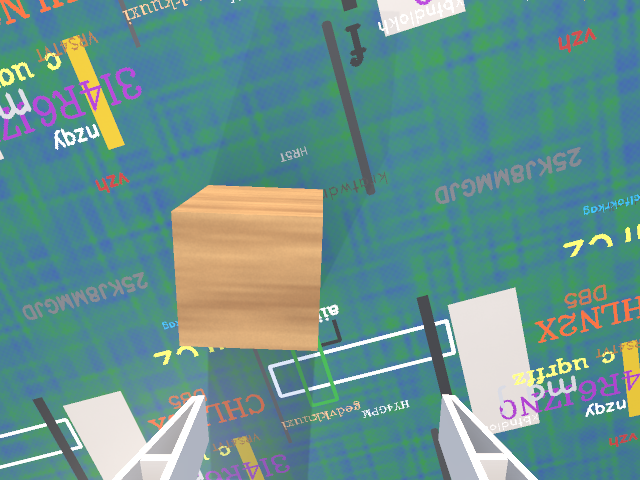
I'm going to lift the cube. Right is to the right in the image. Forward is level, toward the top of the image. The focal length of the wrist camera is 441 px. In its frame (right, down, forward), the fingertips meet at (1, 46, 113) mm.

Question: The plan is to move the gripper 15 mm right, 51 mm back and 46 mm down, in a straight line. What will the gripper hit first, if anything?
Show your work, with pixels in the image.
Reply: Path of the gripper's tip: (323, 417) to (360, 447)
Height above the table: 89 mm to 43 mm
Nothing is in the way.
Answer: Nothing

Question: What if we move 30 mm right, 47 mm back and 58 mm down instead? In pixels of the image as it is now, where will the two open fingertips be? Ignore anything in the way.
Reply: (323, 417) and (468, 417)

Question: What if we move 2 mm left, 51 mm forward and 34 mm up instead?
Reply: (113, 288) and (512, 286)
